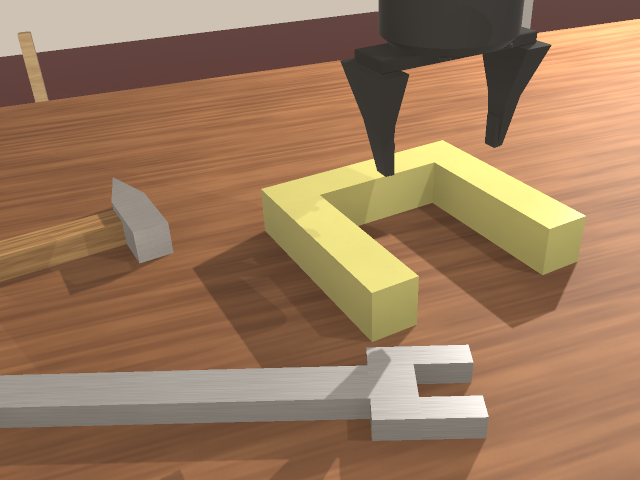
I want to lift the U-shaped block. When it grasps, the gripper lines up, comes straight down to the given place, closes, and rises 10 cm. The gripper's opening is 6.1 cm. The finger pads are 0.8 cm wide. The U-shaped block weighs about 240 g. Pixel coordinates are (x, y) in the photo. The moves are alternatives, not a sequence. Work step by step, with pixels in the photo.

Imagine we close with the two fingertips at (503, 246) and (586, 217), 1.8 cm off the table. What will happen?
Way in: clear.
The fingers overlap it by 1.2 cm from their tips.
Width at the pads: 2.6 cm
Once gripped, the pads press on it head-on.
Weight: about 240 g
Center of mass: (401, 215), 8.5 cm horizontally from the middle of where it's gripped
The pads can hold that.
Answer: It's held firmly, and lifts cleanly.

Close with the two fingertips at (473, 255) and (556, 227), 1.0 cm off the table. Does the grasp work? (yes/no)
Way in: clear.
The fingers overlap it by 1.9 cm from their tips.
Width at the pads: 2.6 cm
Once gripped, the pads press on it head-on.
Weight: about 240 g
Center of mass: (401, 215), 7.7 cm horizontally from the middle of where it's gripped
The pads can hold that.
Answer: yes

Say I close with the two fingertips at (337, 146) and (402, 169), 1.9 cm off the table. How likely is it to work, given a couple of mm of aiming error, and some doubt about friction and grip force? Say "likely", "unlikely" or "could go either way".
Way in: a finger hits the U-shaped block at (406, 155).
Answer: unlikely

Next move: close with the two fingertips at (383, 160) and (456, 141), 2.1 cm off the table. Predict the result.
Way in: clear.
Between the pads: nothing. They close 0.6 cm to the side of it.
Answer: The fingers miss it, and close on air.

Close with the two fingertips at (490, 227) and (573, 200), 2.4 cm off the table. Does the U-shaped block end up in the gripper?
Way in: clear.
The fingers overlap it by 0.6 cm from their tips.
Width at the pads: 2.6 cm
Once gripped, the pads press on it head-on.
Weight: about 240 g
Center of mass: (401, 215), 7.6 cm horizontally from the middle of where it's gripped
The pads can hold that.
Answer: Yes
